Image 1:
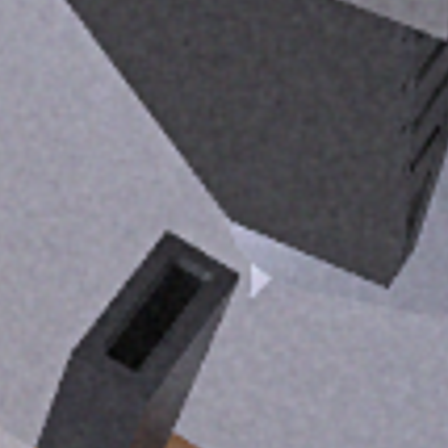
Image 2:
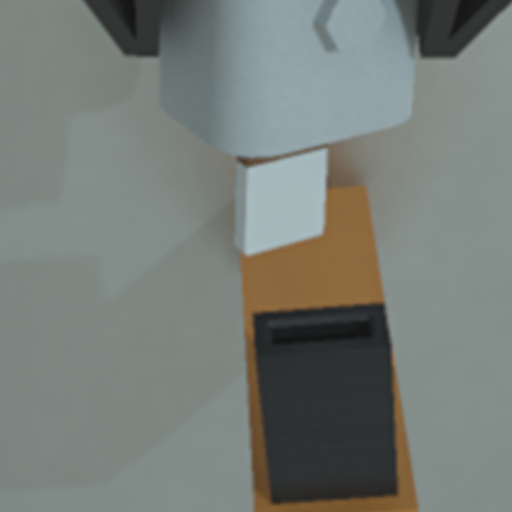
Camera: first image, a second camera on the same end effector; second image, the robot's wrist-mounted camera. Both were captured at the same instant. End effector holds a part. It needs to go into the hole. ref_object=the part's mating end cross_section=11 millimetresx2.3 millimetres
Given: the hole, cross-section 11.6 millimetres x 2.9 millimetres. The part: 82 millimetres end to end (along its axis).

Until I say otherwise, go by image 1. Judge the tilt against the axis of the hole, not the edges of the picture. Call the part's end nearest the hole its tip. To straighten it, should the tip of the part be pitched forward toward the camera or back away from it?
The tip should be pitched forward toward the camera.

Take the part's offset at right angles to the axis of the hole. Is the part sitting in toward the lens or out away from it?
out

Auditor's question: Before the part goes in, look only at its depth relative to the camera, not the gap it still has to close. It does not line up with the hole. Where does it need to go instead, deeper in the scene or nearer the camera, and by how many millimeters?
Nearer the camera, 2.9 mm

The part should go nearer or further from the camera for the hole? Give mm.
Nearer, 2.9 mm.

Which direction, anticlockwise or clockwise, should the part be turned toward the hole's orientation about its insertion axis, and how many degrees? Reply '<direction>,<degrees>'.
clockwise,30

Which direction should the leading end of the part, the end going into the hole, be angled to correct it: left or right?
right

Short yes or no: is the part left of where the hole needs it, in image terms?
No
